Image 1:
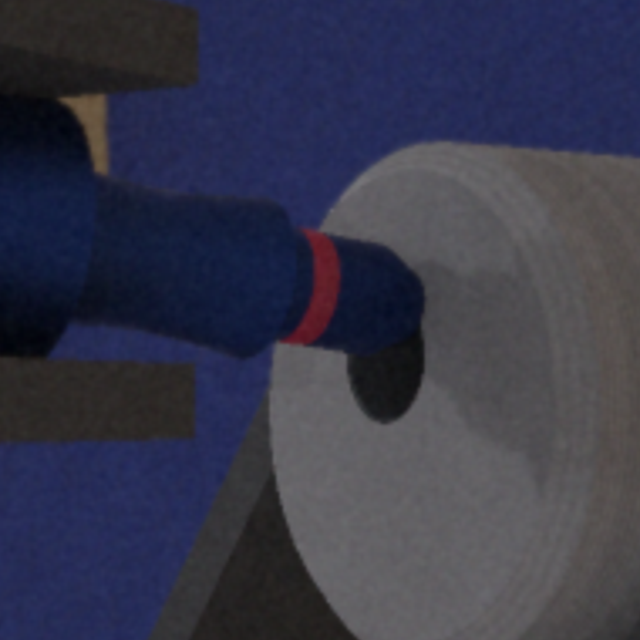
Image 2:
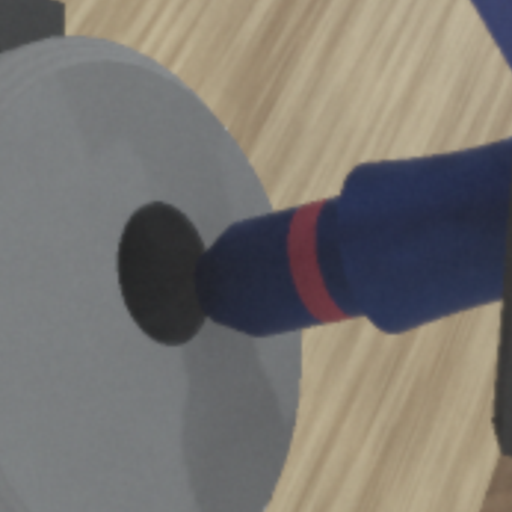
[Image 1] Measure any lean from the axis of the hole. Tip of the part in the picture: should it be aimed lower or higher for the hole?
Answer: higher
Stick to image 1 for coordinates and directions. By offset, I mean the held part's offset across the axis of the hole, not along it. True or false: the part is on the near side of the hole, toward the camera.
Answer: True
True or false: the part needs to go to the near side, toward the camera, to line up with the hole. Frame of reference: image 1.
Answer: False
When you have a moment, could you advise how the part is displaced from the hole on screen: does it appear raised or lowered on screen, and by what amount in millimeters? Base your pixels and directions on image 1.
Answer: Raised, 3.6 mm
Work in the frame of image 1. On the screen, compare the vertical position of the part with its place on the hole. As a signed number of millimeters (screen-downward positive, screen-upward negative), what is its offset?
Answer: -3.6 mm
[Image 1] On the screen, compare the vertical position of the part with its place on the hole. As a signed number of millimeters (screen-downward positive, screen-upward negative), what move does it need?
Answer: +3.6 mm
